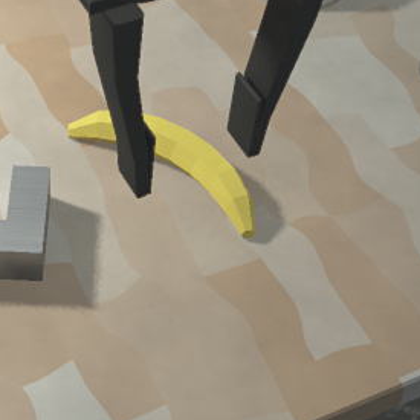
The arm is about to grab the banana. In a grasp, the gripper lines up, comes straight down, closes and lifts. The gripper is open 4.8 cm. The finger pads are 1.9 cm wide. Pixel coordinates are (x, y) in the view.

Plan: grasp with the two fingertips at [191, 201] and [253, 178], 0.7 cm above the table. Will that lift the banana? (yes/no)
yes
